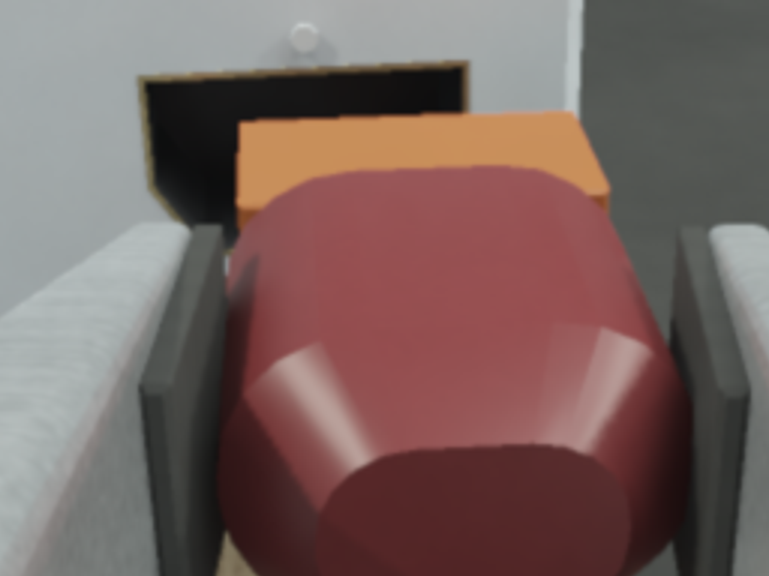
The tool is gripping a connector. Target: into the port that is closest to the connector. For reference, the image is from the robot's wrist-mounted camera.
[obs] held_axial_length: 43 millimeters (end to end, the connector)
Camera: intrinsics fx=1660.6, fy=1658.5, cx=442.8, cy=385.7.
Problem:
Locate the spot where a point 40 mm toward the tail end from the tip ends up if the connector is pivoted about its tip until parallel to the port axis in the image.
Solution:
x=499, y=504
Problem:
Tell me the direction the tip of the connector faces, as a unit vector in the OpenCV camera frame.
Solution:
[-0.09, -0.49, 0.87]
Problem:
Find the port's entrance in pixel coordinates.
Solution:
x=309, y=161
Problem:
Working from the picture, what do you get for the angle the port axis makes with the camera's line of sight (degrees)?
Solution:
21.9°
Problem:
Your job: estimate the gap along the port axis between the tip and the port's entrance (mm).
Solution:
10 mm
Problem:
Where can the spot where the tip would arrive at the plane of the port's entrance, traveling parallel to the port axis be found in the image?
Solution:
x=394, y=155
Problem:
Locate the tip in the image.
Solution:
x=409, y=204
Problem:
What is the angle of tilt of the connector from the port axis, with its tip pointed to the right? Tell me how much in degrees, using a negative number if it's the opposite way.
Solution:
2.4
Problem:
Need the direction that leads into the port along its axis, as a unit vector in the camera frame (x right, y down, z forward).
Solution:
[-0.14, -0.49, 0.86]
